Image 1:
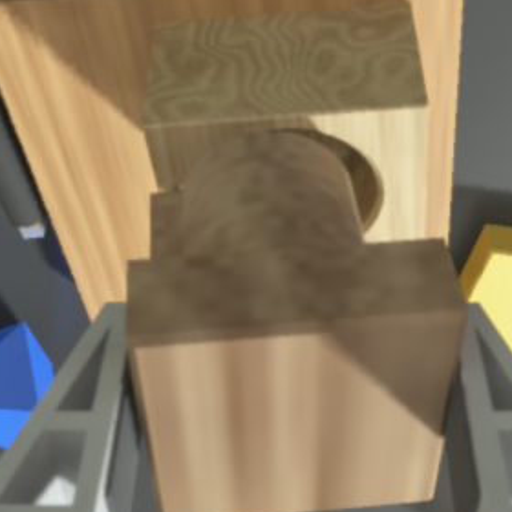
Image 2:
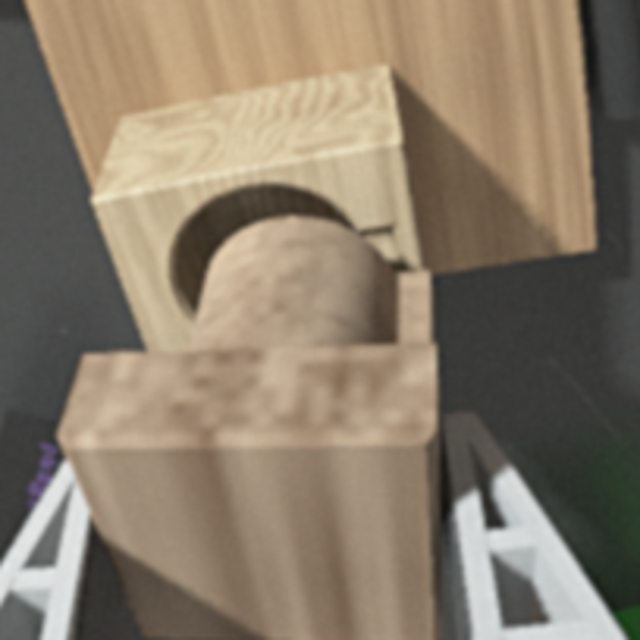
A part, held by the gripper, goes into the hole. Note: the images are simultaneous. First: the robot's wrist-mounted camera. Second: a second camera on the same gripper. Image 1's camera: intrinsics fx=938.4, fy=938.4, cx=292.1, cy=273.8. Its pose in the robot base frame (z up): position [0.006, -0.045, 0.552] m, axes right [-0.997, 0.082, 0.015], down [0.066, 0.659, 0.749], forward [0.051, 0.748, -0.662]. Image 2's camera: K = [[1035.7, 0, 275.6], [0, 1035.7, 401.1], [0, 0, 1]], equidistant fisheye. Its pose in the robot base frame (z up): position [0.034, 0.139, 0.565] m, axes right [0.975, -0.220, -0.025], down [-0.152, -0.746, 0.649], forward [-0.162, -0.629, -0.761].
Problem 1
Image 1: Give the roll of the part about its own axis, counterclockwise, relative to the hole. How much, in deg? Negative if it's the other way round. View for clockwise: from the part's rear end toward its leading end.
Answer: -5

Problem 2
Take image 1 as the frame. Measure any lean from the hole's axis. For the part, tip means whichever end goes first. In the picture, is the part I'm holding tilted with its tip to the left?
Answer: Yes

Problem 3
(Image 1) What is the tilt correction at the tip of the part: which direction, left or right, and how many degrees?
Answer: Right, 5°

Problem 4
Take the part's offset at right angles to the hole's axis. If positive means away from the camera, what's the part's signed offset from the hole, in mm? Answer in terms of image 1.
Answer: -2.2 mm

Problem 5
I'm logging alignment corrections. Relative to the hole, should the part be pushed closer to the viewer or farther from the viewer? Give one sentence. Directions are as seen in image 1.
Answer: It should be pushed farther from the viewer.

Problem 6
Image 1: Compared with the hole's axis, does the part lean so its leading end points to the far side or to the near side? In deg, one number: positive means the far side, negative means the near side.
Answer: 5

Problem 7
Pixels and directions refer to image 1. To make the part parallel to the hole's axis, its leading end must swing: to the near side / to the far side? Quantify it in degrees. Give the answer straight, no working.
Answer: near side, 5°
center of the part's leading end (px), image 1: (266, 202)
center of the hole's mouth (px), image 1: (293, 198)
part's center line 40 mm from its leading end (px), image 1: (294, 402)
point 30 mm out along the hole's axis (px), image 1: (296, 347)
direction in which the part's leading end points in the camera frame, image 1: [-0.11, -0.69, 0.72]
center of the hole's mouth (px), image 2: (271, 273)
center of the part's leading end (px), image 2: (302, 296)
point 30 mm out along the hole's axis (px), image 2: (263, 412)
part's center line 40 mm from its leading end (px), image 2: (271, 521)
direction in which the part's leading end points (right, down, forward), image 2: [0.11, -0.71, 0.69]
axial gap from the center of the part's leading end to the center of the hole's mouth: 3.1 mm
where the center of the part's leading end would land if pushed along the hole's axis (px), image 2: (302, 283)
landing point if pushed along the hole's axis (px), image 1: (266, 188)
